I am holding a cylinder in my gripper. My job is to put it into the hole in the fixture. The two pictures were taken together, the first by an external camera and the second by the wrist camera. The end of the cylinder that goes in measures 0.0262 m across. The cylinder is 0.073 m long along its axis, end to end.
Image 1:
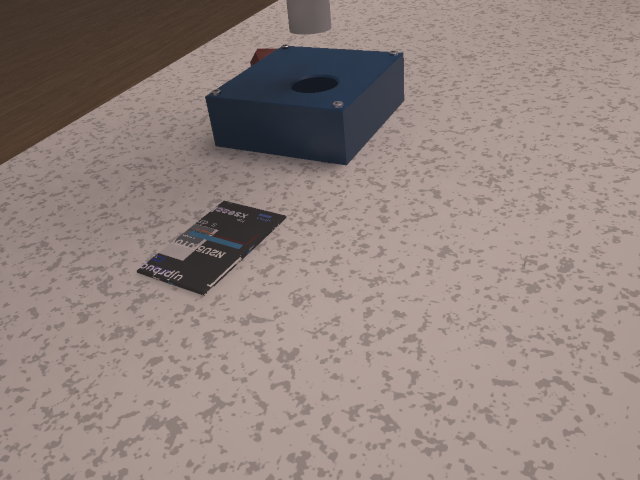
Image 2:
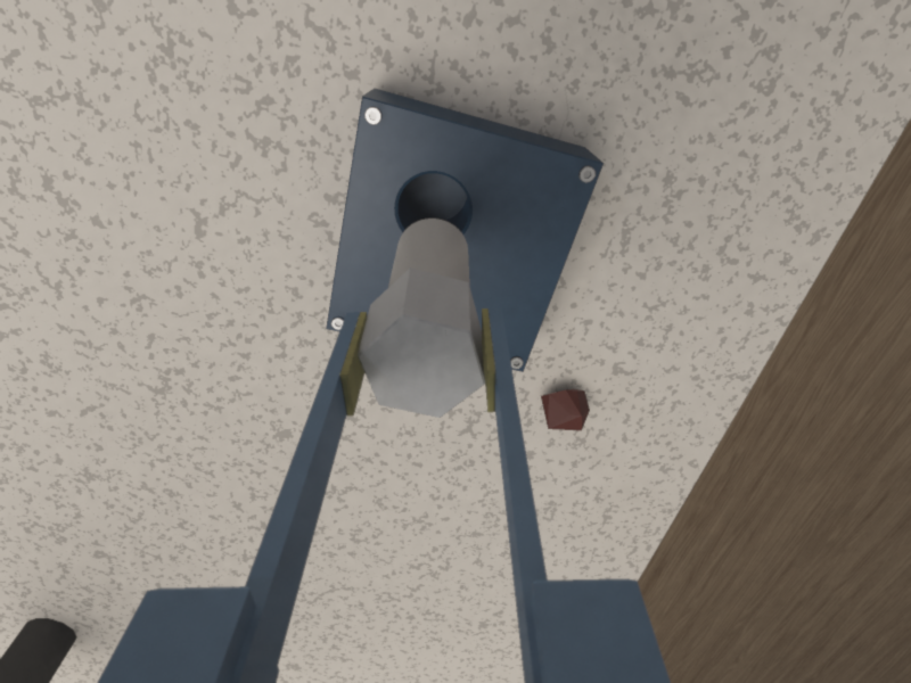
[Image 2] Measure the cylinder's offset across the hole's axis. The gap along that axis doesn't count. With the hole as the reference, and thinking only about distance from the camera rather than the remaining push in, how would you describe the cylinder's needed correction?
Closer to the camera
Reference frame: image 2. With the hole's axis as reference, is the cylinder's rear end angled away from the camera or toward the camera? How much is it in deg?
Away, 3 deg
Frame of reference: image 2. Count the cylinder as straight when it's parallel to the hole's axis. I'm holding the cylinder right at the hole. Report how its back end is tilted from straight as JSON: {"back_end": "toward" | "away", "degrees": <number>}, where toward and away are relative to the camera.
{"back_end": "away", "degrees": 3}
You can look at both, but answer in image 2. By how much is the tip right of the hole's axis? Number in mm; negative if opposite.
1
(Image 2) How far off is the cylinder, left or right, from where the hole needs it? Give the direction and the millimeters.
1 mm right
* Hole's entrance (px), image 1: (314, 83)
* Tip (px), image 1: (310, 29)
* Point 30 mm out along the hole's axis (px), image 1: (309, 36)
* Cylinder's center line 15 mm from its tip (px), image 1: (308, 4)
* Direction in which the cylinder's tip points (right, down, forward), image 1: [0.08, 0.85, 0.52]
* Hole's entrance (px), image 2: (433, 210)
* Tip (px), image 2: (432, 252)
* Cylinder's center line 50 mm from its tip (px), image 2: (426, 323)
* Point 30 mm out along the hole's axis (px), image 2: (430, 234)
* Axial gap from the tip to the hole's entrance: 32 mm
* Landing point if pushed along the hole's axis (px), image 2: (435, 225)
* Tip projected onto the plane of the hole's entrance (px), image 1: (315, 79)
